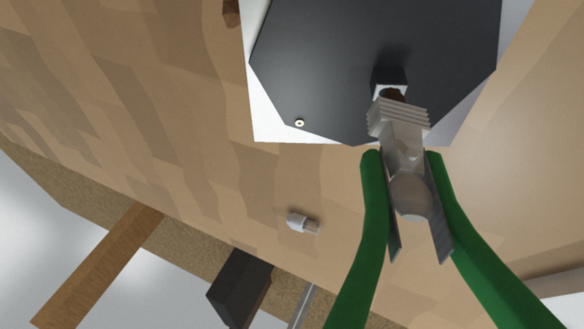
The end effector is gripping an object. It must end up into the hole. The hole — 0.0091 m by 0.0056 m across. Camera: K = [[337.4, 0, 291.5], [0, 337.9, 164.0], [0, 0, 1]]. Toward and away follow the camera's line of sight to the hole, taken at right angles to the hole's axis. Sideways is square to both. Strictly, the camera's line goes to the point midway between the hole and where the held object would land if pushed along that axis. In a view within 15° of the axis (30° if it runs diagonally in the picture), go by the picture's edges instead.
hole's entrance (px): (389, 93)
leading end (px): (392, 90)
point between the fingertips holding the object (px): (398, 156)
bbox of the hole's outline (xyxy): [378, 88, 400, 98]
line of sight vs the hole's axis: 43°
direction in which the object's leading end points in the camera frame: [0.07, -0.79, 0.61]
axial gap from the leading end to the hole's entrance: 18.6 mm
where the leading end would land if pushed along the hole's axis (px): (384, 57)
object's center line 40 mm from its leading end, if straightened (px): (414, 186)
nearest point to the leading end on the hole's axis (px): (396, 125)
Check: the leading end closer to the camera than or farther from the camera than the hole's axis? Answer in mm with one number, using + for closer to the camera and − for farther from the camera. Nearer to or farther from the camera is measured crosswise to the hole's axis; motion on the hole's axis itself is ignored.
+18.2
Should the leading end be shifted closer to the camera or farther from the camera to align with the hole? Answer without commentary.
farther
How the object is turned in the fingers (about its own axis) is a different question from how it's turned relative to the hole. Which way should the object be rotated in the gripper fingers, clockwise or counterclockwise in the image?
Counterclockwise
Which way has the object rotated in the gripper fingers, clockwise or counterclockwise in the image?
Clockwise
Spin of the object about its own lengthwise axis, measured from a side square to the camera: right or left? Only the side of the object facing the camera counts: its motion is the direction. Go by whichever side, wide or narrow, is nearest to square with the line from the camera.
right
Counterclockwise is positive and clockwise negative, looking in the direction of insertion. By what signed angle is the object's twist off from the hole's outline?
-15°
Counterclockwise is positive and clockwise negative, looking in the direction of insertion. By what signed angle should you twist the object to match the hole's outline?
+15°
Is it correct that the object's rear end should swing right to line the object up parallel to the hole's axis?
yes
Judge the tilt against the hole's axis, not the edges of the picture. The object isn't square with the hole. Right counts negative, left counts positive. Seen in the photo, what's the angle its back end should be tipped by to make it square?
-2°
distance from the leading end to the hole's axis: 18.3 mm
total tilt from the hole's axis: 2°
